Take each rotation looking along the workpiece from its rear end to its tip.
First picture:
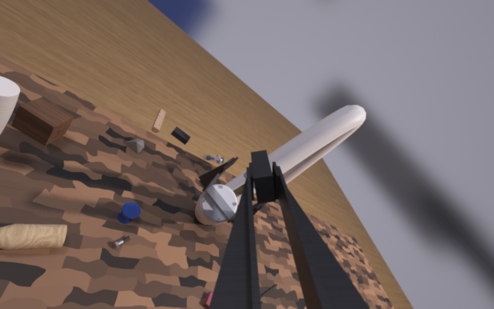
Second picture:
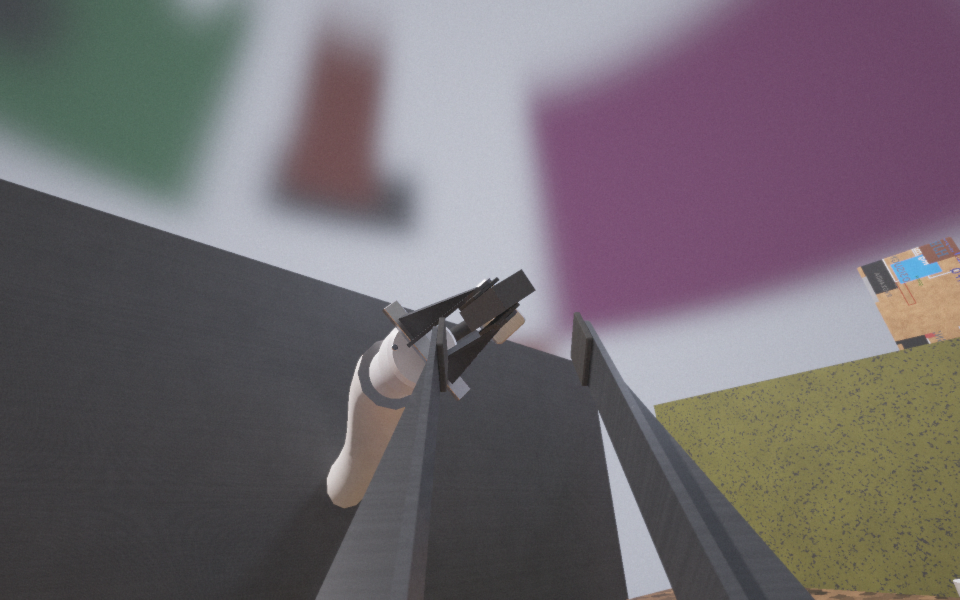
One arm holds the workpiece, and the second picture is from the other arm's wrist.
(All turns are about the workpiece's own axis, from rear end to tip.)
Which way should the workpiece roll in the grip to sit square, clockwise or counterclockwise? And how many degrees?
7° clockwise

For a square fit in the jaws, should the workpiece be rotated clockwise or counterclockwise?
Clockwise
